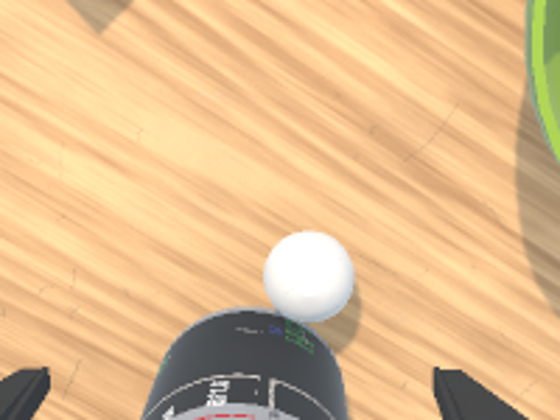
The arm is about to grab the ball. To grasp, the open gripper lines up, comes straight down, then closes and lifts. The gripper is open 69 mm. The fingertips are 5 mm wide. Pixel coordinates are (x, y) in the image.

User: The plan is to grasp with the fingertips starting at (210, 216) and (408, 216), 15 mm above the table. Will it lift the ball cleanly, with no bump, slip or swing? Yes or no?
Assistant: No
